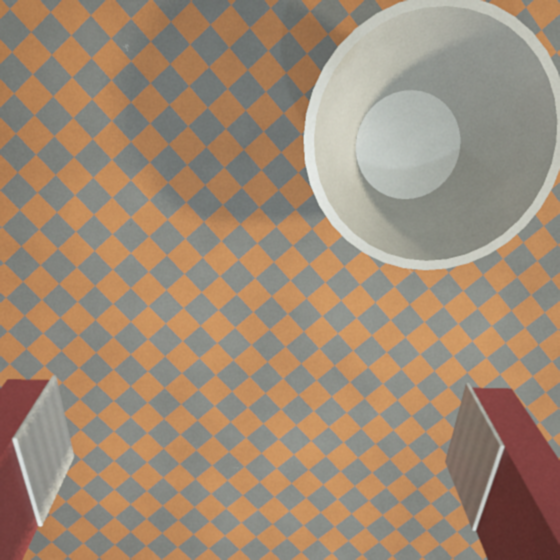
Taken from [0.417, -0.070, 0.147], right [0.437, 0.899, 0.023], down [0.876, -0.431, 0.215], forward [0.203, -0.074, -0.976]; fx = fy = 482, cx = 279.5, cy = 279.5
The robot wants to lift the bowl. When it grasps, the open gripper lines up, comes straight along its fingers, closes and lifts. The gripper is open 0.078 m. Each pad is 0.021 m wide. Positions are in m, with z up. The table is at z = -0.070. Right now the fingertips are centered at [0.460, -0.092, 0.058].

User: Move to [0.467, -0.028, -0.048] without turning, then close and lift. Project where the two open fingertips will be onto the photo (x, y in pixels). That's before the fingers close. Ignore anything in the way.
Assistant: [320, 236] and [508, 241]

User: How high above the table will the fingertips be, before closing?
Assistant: 0.022 m

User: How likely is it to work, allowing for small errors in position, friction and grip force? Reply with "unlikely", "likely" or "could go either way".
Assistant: unlikely

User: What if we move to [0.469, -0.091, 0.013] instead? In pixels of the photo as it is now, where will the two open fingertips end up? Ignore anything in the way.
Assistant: [150, 363] and [414, 368]

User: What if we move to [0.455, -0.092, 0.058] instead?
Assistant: [51, 396] and [445, 402]

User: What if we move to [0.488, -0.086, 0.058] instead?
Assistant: [163, 513] and [531, 517]

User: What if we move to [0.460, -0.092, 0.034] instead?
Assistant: [105, 369] and [418, 375]
